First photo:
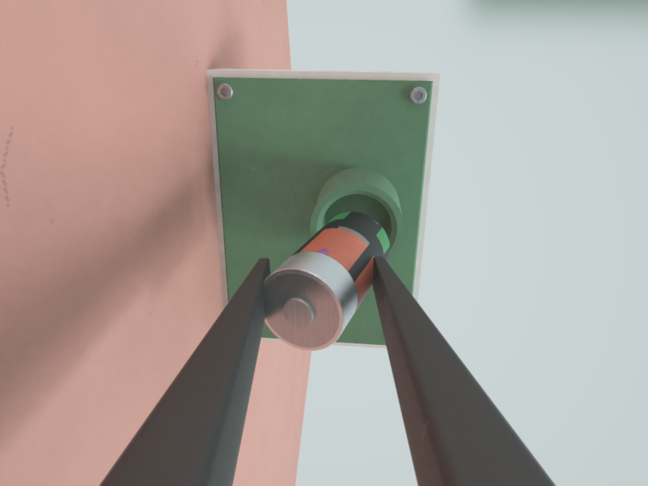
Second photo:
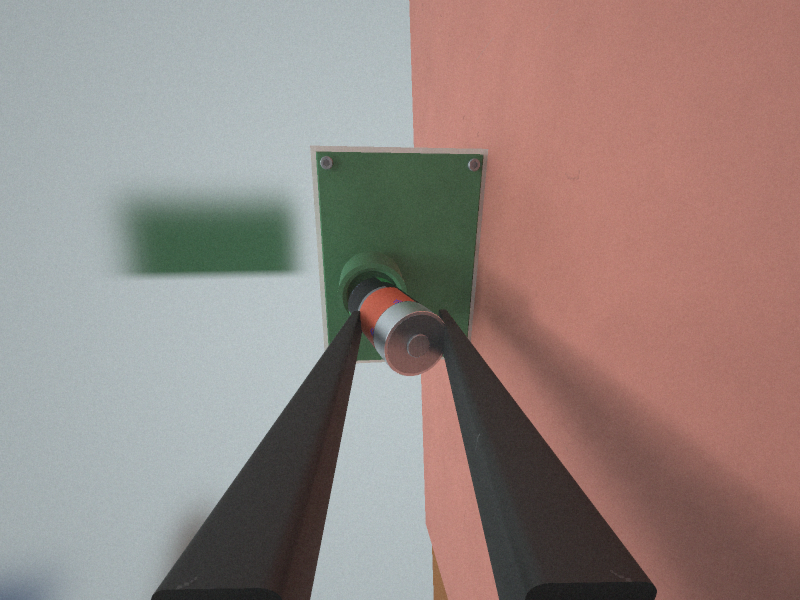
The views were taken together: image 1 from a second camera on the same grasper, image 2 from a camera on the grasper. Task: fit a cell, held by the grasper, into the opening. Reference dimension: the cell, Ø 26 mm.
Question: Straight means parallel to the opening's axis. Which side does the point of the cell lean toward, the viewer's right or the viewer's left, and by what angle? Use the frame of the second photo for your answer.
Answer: The viewer's left, 17°

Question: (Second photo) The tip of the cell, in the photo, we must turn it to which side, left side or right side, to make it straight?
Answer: right

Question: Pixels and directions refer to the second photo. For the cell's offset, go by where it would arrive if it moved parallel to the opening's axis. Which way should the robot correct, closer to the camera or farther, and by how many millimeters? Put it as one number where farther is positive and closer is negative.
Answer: +2 mm
